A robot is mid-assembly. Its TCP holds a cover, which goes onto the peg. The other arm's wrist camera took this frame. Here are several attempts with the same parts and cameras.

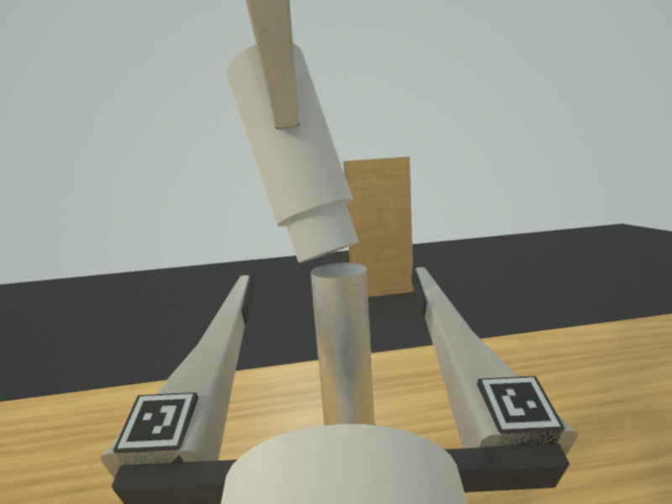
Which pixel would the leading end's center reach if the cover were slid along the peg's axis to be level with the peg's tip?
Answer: (329, 263)

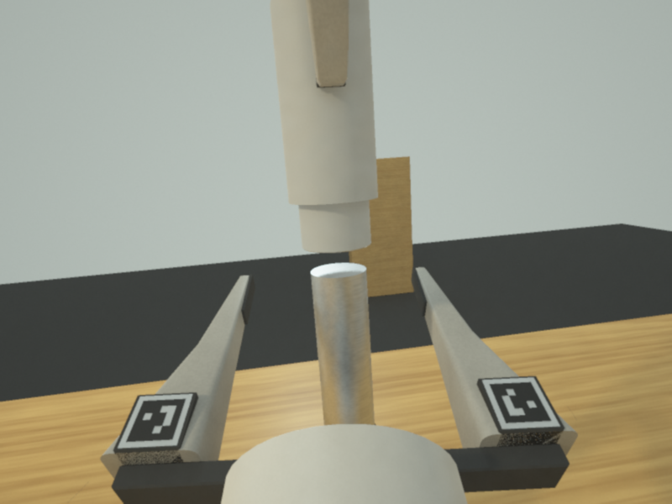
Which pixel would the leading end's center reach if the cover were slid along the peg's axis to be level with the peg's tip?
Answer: (338, 270)

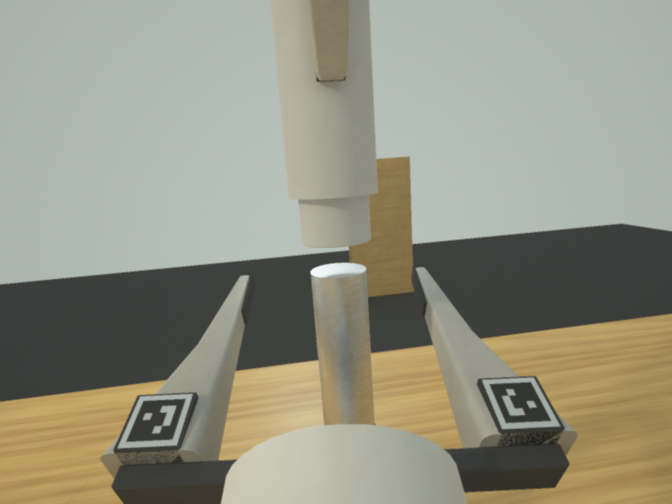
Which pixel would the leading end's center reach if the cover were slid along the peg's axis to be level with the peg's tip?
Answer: (338, 270)

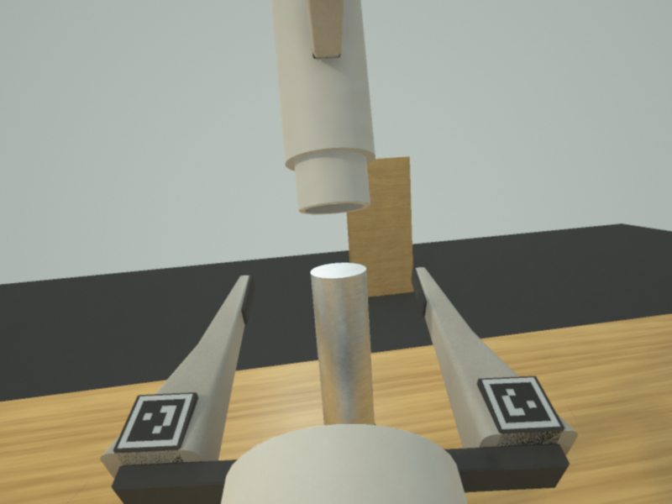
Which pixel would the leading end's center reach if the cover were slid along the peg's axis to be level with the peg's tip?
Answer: (339, 272)

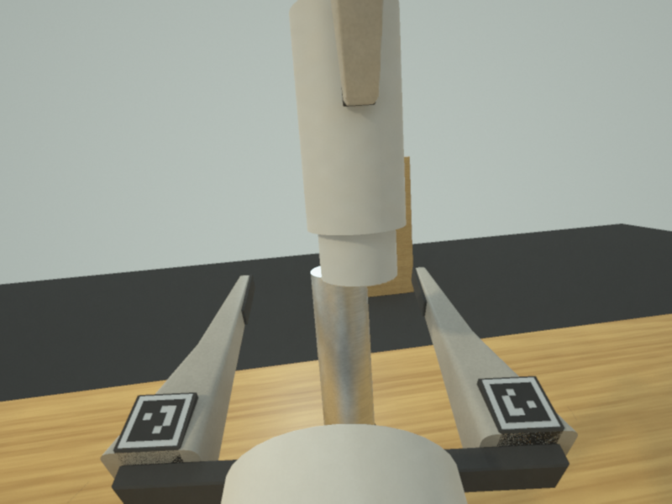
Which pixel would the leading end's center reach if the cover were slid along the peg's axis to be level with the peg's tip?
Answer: (359, 280)

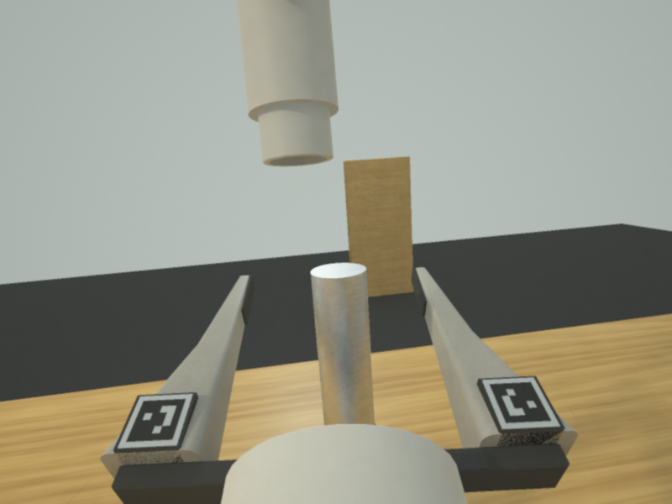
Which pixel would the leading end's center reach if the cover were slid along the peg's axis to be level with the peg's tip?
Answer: (308, 269)

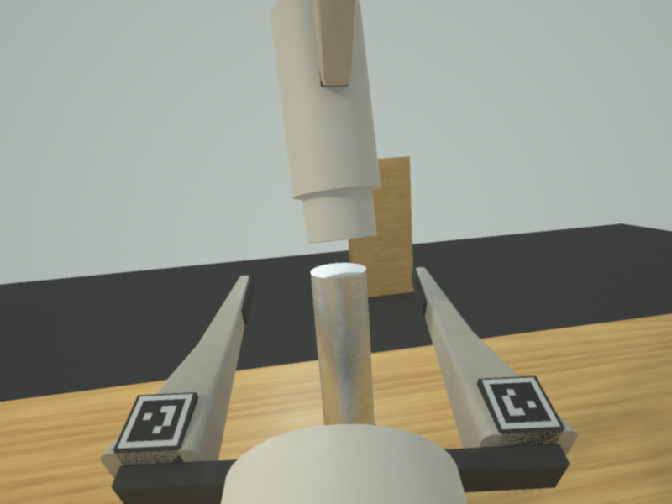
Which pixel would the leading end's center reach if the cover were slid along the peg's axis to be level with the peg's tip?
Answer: (344, 270)

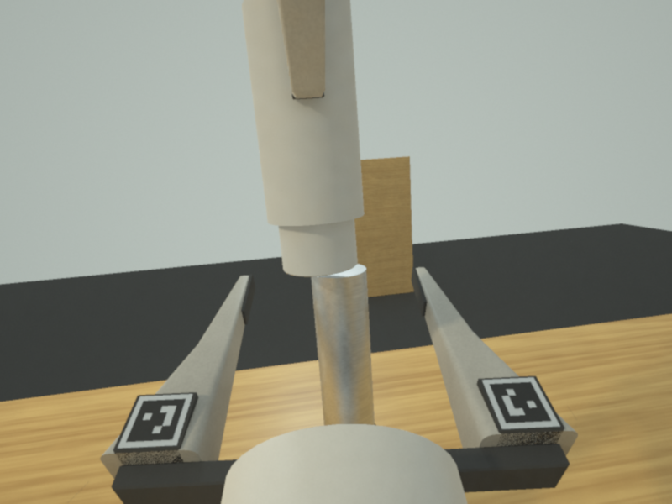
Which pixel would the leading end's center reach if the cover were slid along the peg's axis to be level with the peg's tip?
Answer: (321, 279)
